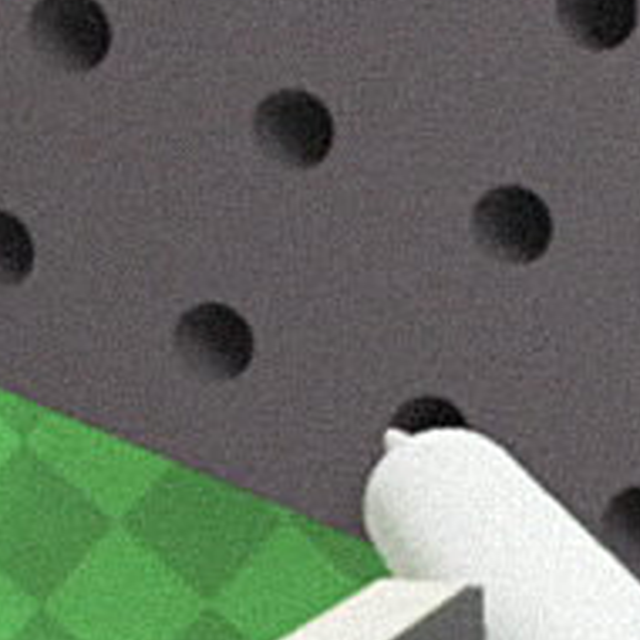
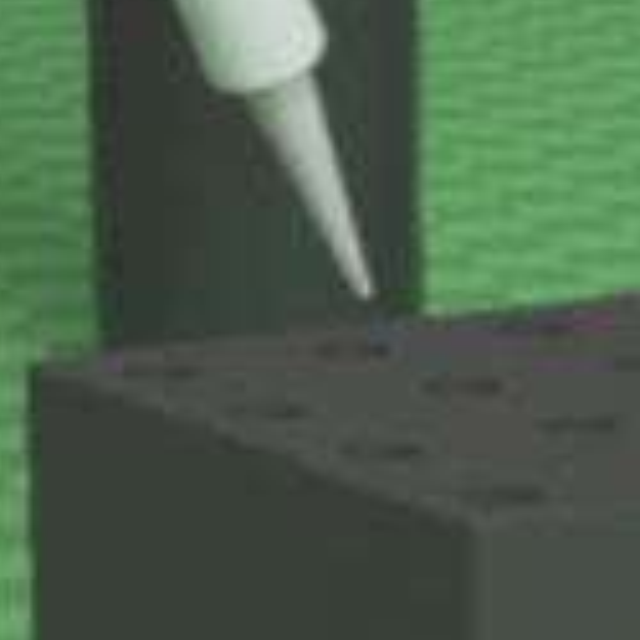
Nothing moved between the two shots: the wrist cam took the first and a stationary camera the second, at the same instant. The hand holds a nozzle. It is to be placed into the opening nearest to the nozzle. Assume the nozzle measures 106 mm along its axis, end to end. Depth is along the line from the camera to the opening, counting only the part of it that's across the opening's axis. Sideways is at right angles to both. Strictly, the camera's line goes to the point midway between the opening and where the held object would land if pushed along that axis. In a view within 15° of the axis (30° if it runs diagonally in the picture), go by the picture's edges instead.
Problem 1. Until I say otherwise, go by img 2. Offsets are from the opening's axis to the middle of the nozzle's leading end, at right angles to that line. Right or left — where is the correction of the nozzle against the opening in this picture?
Left

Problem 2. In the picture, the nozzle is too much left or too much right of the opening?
Too much right

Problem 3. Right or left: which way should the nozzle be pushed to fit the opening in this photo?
It should be pushed to the left.

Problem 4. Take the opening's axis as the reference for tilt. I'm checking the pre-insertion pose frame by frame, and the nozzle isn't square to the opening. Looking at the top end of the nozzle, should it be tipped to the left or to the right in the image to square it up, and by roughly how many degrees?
To the right, about 18°

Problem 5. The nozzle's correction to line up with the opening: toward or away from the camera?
Toward

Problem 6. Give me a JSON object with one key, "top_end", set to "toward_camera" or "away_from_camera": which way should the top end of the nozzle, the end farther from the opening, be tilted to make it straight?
{"top_end": "away_from_camera"}

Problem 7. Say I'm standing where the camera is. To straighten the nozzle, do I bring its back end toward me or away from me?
Away

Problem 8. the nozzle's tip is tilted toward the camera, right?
no
